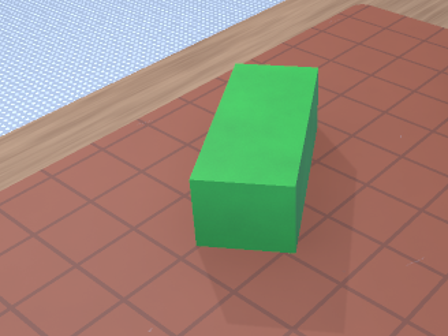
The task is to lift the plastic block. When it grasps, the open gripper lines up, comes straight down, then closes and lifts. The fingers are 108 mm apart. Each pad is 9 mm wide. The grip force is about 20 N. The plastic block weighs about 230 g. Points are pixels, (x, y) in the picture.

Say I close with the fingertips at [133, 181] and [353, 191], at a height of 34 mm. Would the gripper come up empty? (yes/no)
no
